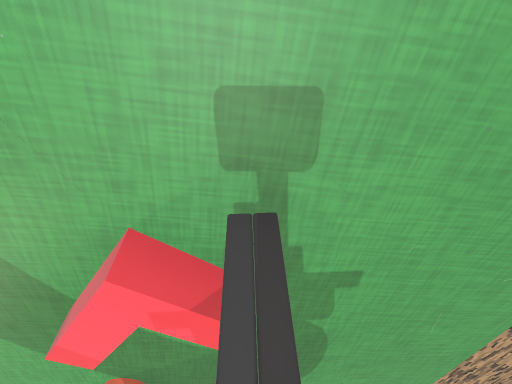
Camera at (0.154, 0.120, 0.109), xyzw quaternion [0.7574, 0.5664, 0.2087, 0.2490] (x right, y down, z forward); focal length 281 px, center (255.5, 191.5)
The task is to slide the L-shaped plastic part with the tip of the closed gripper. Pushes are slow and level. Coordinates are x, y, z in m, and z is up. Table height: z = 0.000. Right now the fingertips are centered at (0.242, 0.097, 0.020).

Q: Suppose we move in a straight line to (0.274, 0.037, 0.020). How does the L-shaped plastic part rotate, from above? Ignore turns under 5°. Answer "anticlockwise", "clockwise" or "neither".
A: neither

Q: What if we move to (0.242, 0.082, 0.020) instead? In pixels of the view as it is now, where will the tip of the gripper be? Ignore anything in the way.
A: (221, 237)

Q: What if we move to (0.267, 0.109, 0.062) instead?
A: (304, 346)
